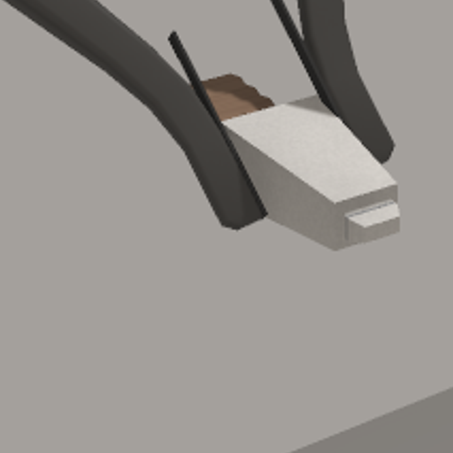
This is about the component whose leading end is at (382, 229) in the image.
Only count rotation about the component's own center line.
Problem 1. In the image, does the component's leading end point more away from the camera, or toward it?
Toward

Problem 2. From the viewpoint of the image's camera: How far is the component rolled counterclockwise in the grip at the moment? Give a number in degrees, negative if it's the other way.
-11

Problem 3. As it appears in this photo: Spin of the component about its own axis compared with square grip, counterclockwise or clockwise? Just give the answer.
Clockwise
